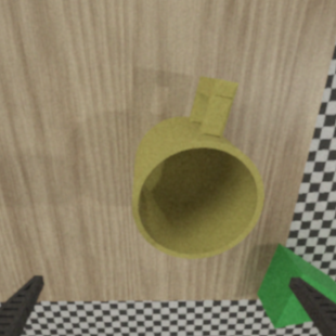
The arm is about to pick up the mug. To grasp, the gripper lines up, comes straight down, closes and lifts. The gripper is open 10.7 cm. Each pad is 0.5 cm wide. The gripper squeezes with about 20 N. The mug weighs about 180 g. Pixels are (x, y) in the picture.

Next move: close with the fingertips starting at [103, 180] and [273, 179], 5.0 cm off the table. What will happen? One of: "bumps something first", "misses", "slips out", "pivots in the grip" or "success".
success
